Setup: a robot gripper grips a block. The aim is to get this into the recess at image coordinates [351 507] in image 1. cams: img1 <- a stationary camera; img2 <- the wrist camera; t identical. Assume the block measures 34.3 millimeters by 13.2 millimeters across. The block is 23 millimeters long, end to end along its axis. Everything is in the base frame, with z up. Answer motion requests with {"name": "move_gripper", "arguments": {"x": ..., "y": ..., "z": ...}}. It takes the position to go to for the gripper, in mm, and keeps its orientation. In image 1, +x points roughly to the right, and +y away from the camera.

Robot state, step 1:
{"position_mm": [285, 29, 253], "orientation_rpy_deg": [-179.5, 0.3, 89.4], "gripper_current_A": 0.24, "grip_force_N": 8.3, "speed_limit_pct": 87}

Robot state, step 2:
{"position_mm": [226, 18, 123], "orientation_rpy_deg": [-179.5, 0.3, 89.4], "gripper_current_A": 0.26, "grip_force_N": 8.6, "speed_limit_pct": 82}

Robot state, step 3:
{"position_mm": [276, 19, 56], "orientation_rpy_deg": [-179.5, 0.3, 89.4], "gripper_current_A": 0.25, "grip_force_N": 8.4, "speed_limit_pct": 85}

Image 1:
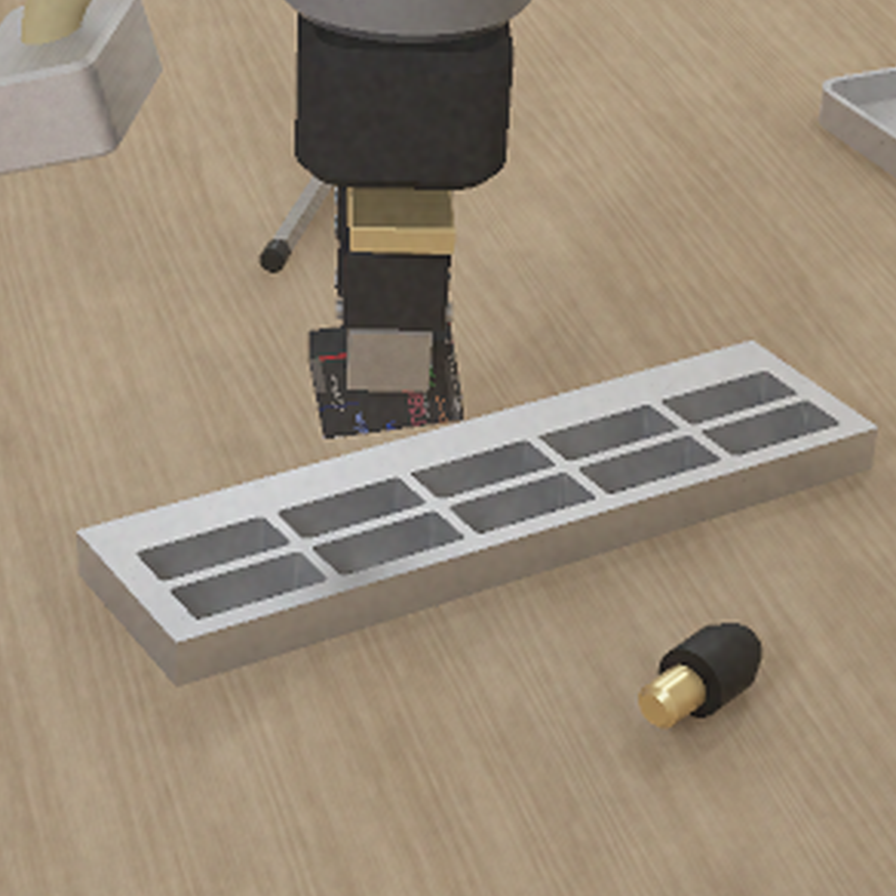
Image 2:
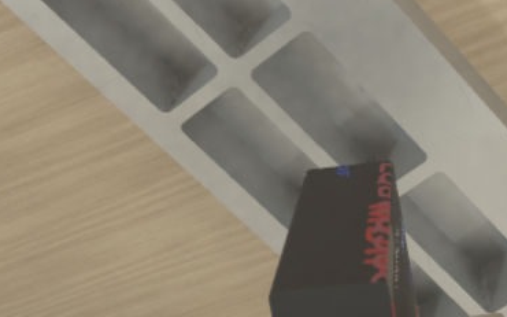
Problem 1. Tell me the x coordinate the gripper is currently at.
276
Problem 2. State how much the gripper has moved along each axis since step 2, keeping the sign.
[50, 1, -67]
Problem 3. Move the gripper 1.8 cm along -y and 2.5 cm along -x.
{"name": "move_gripper", "arguments": {"x": 251, "y": 1, "z": 56}}
